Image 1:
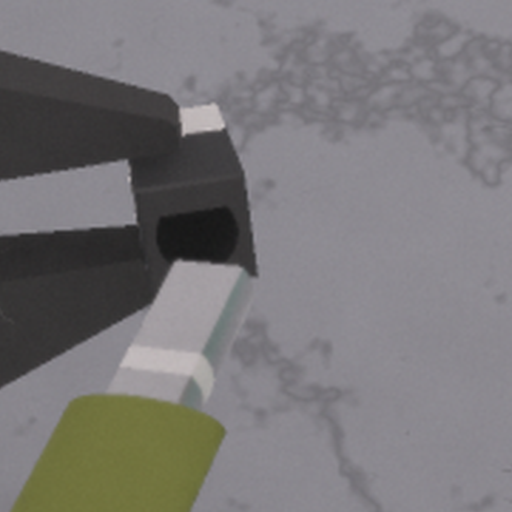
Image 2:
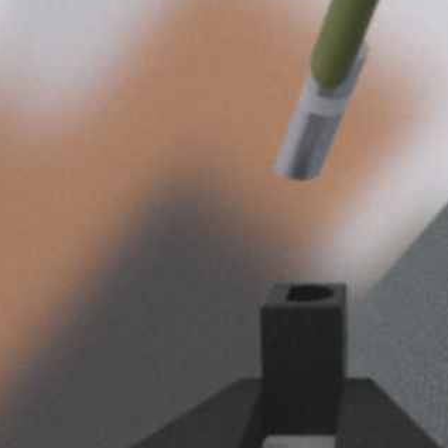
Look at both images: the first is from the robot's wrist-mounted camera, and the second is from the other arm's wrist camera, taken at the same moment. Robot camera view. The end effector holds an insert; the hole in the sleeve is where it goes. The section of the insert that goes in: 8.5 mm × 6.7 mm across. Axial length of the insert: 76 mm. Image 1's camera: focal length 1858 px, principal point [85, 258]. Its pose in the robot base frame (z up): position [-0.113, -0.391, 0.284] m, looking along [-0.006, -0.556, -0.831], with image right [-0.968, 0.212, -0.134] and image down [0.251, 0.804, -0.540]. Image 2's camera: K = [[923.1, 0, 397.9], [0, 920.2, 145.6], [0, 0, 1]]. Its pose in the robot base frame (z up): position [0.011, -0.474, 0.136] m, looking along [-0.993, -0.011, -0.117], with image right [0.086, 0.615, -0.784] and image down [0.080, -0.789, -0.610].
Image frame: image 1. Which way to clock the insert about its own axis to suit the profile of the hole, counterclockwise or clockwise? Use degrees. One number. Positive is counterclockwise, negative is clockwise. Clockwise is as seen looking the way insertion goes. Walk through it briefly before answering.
Across its tip, its midline runs from [175, 277] to [252, 285]
Matched to the hole, that would run from [175, 278] to [252, 285]
So it's rolled about 1° clockwise
=> 1
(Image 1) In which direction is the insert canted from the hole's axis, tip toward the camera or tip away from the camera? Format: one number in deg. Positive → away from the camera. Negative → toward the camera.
-19
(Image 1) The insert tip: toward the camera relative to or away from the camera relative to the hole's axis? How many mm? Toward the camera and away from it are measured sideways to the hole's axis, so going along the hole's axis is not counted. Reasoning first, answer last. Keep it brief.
Image 1: tip at [213, 281], hole at [197, 234]
Image 2: tip at [293, 162], hole at [305, 293]
Let g be the gap along the axis, d the offset away from image 1's camera, and s the offset to the right in image 1
s ≈ 0.3 mm
In image 1 it looks 4.9 mm out along the axis: 0.31 g + 0.95 d = 4.9
In image 2 it looks 19.2 mm out along the axis: 0.96 g + 0.01 d + 0.29 s = 19.2
Solving: g = 19.9 mm, d = -1.3 mm
=> toward, 1.3 mm
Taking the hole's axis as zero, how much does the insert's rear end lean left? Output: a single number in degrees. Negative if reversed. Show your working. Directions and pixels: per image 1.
Tip at [213, 281]
20 mm back along its center line: [141, 426]
If it were straight, that would be at [235, 355]
The difference has a component of 111.8 px left
At about 11.29 px/mm, that's 111.8 / 11.29 = 9.9 mm
Its rear end leans asin(9.9 / 20) = 30° that way, so its tip points right
=> 30
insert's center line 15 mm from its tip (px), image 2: [324, 82]
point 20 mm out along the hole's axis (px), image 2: [303, 162]
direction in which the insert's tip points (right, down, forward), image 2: [-0.34, 0.75, 0.56]
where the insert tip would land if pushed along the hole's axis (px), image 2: [295, 293]
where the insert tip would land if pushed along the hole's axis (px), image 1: [196, 221]
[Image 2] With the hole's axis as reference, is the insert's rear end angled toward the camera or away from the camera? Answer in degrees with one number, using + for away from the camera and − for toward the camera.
-31
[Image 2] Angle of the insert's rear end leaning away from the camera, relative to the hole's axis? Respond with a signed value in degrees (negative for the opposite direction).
-31
